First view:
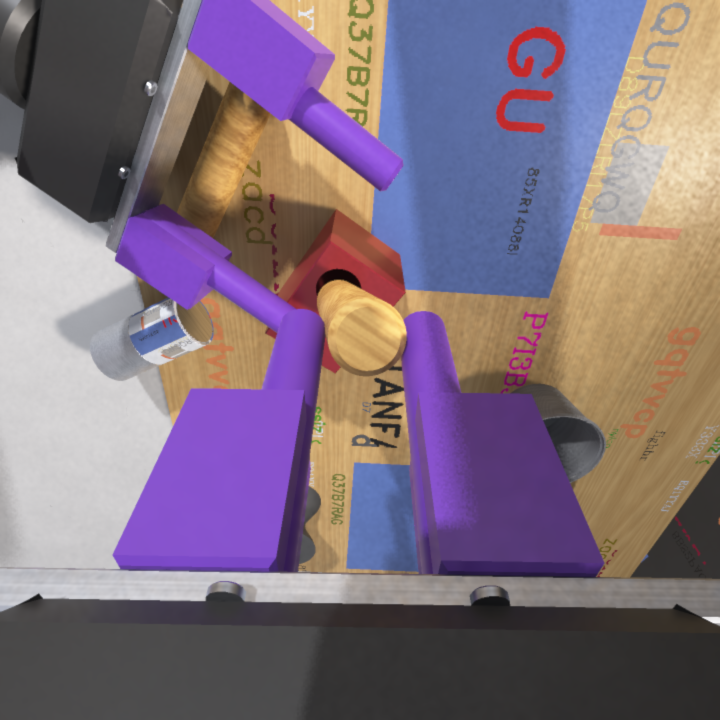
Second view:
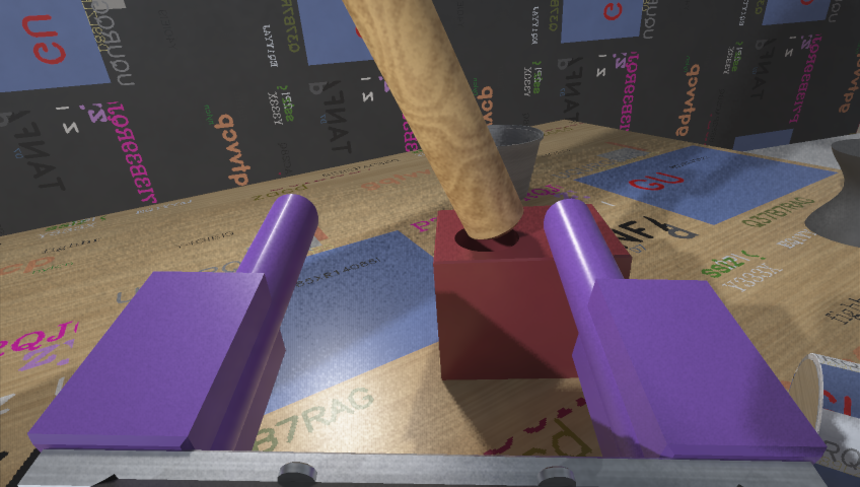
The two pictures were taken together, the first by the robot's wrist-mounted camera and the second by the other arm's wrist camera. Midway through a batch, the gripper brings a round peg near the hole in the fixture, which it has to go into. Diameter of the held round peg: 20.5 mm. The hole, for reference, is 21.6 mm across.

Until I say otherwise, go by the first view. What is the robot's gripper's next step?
Swing the round peg's tail end 5 degrees to the left and 23 degrees away from the viewer, pivoting on its tip. Move the round peg 1 mm to the left and 4 mm toward the viewer. Then guide it straight in.
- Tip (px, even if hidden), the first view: (338, 302)
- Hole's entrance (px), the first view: (338, 290)
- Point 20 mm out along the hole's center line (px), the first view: (336, 310)
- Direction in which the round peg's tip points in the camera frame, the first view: [-0.12, -0.21, 0.97]
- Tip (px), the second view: (496, 224)
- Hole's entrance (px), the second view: (486, 237)
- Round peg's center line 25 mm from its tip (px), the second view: (466, 161)
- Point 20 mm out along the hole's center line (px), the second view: (485, 180)
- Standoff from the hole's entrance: 3 mm
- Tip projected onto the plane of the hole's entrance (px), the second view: (496, 233)
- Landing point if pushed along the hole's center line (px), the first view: (338, 298)

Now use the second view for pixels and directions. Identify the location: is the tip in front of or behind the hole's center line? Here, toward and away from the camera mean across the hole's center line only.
Behind

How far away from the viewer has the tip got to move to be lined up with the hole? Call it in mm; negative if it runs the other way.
-3
